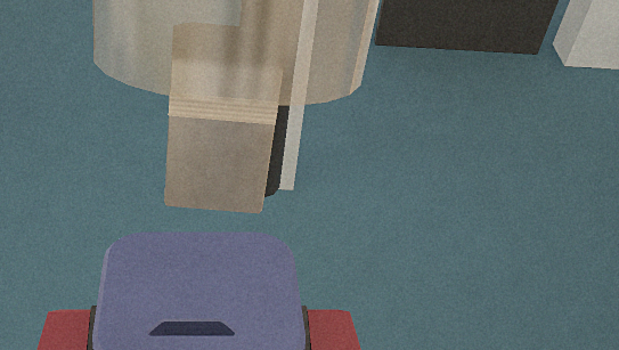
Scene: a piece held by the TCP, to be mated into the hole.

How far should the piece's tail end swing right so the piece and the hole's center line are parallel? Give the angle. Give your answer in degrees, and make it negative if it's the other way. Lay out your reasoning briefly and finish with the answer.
Tip at (213, 205)
20 mm back along its center line: (232, 8)
If it were straight, that would be at (216, 21)
The difference has a component of 17.3 px right
At about 11.56 px/mm, that's 17.3 / 11.56 = 1.5 mm
Its tail end leans asin(1.5 / 20) = 4° that way, so its tip points left
=> -4

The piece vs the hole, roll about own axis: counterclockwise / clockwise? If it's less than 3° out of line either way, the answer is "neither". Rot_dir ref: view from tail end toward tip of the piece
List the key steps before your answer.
Across its tip, its midline runs from (168, 201) to (257, 209)
Matched to the hole, that would run from (167, 202) to (257, 208)
So it's rolled about 2° clockwise
=> neither

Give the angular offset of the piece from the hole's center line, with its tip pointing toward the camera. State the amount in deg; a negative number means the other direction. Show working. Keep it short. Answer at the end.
If it were straight, the piece would be seen about 51° from end-on
It's seen about 61° from end-on
Its tail end leans 61 - 51 = 10° away from the camera, so its tip points toward the camera
=> 10

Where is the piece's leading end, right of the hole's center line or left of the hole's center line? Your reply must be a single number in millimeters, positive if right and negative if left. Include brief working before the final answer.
Tip at (213, 205), hole at (192, 327)
Gap along the axis ≈ 20.0 mm
Pushed straight in, it lands at (210, 327)
Its miss has a component of 18.5 px right
Scale that way ≈ 7.84 px/mm
Offset = 18.5 / 7.84 = 2.4 mm
=> 2.4

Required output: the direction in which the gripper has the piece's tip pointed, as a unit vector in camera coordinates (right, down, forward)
[-0.08, 0.81, 0.58]

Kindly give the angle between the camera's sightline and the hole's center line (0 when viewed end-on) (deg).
40°

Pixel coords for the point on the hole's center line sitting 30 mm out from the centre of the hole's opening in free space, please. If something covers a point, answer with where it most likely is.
(189, 123)

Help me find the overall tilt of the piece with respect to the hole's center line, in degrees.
11°
